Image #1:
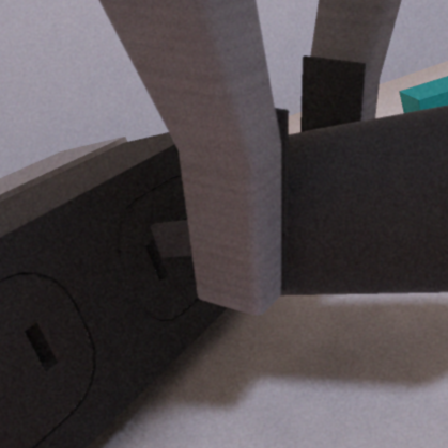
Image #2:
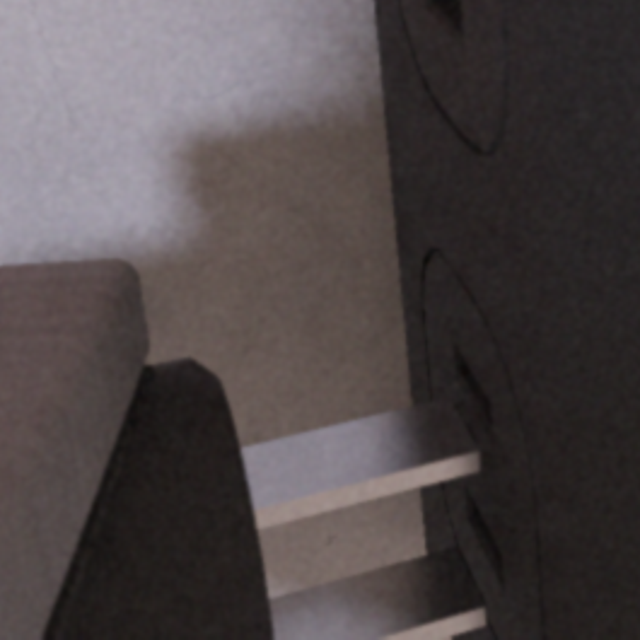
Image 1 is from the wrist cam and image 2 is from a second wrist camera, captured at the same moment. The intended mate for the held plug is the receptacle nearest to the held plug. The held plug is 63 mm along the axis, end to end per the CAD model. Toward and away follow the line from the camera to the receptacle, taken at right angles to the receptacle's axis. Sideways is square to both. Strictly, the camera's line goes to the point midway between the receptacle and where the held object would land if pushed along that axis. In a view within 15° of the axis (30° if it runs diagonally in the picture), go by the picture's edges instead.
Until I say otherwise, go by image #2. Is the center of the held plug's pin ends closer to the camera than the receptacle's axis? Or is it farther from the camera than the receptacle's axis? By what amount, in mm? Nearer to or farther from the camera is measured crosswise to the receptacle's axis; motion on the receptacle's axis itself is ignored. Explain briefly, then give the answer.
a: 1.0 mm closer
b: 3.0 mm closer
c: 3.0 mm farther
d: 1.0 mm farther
Image #2: tip at (472, 508), receptacle at (478, 464)
Image #1: tip at (177, 226), receptacle at (177, 246)
Let g be the gap along the axis, d the offset away from image #2's camera, and s the offset downward in image #2
s ≈ 2.7 mm
In image #2 it looks 1.2 mm out along the axis: 0.97 g + 0.22 d = 1.2
In image #1 it looks -3.8 mm across the axis (down is positive): 0.46 d - 0.89 s = -3.8
Solving: g = 1.9 mm, d = -3.0 mm
Answer: b
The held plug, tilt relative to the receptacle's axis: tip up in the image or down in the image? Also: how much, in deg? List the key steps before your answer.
Tip at (472, 508)
20 mm back along its center line: (182, 588)
If it were straight, that would be at (183, 599)
The difference has a component of 10.8 px up in the image
At about 16.59 px/mm, that's 10.8 / 16.59 = 0.7 mm
Its tail end leans asin(0.7 / 20) = 2° that way, so its tip points down in the image
Answer: Down, 2°
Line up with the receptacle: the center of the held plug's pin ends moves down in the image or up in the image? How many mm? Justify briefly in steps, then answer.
Tip at (472, 508), receptacle at (478, 464)
Gap along the axis ≈ 1.9 mm
Pushed straight in, it lands at (497, 500)
Its miss has a component of 40.1 px down in the image
Scale that way ≈ 15.0 px/mm
Offset = 40.1 / 15.0 = 2.7 mm
Answer: Up, 2.7 mm
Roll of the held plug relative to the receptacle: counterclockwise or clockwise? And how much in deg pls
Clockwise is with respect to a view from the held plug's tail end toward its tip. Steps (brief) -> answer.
Across its tip, its midline runs from (468, 422) to (475, 592)
Matched to the receptacle, that would run from (468, 422) to (475, 592)
So it's rolled about 0°
Answer: 0°
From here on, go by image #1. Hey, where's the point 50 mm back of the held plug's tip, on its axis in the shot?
(425, 201)
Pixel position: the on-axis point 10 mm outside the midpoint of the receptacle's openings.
(217, 242)
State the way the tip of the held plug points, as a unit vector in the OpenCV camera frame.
[-0.84, 0.02, 0.55]
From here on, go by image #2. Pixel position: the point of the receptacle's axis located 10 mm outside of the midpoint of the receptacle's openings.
(345, 505)
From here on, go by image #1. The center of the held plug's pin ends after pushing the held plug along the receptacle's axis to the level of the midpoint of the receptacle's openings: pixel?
(170, 227)
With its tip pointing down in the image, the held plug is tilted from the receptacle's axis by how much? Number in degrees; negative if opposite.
-1
